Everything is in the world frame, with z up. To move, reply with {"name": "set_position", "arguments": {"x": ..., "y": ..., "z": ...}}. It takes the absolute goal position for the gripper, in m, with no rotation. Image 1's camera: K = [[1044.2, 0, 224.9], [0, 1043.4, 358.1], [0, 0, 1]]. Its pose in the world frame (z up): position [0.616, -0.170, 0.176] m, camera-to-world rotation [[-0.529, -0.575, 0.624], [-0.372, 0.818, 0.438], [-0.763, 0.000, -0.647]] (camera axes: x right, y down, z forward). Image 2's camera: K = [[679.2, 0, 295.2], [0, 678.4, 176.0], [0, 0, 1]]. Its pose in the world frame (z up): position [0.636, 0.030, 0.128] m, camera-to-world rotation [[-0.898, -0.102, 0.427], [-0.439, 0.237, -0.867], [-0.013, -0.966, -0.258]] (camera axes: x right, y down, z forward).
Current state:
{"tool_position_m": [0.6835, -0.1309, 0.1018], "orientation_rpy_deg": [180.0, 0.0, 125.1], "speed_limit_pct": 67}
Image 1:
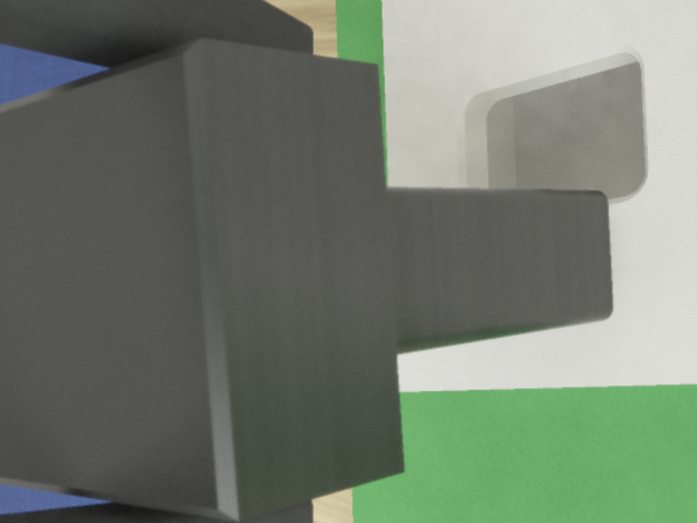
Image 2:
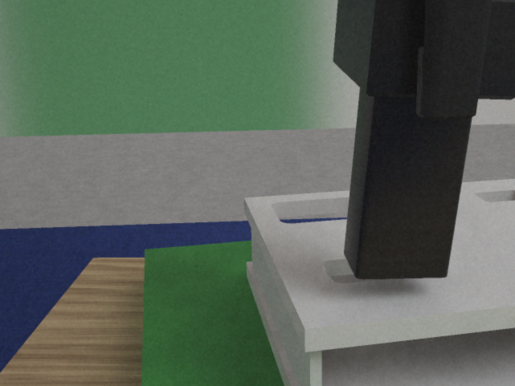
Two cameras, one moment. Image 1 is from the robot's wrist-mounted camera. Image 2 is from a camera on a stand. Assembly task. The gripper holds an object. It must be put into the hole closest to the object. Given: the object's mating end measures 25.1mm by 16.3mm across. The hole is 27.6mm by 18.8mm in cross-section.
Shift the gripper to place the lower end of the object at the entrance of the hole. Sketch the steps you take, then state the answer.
Now at [0.6835, -0.1309, 0.1018]
Move by [0.0108, -0.0134, -0.0075]
x: 0.6835 + 0.0108 = 0.6943
y: -0.1309 - 0.0134 = -0.1443
z: 0.1018 - 0.0075 = 0.0943
=> {"name": "set_position", "arguments": {"x": 0.6943, "y": -0.1443, "z": 0.0943}}

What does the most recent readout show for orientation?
[180.0, 0.0, 125.1]
